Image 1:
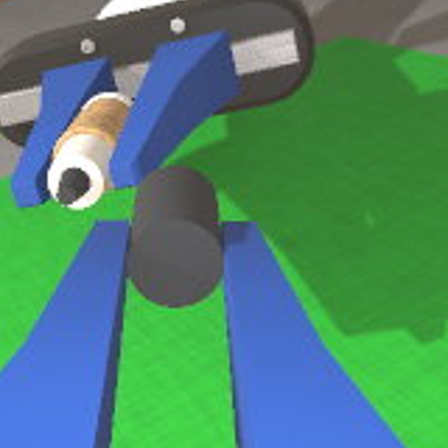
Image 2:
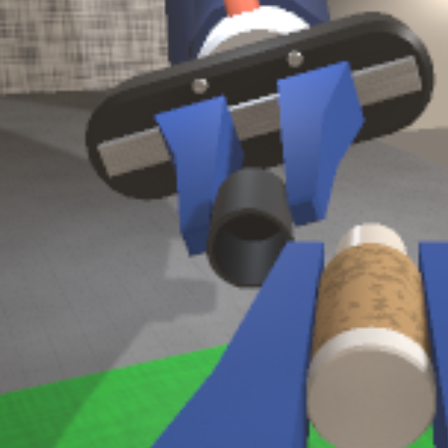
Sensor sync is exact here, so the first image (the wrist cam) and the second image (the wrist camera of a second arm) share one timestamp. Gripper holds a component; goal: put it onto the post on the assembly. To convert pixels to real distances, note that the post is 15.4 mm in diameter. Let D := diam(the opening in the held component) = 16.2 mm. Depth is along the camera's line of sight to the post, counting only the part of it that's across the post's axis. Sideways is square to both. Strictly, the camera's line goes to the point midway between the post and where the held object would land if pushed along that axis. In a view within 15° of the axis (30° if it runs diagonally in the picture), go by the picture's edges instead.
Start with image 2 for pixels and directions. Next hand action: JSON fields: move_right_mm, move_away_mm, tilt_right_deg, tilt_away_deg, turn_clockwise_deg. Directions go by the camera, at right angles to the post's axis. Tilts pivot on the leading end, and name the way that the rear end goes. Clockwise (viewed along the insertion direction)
{"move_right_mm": 24.6, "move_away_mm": -9.5, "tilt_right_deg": 5, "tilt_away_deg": -4, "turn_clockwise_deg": 0}
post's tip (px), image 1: [66, 196]
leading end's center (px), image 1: [176, 204]
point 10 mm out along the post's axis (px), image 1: [56, 212]
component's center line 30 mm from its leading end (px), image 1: [175, 263]
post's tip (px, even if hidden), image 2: [371, 236]
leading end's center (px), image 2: [250, 249]
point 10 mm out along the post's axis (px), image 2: [371, 218]
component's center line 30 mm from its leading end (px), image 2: [253, 205]
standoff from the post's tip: 5.1 mm
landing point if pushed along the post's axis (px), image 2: [247, 259]
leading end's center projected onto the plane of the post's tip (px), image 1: [178, 196]
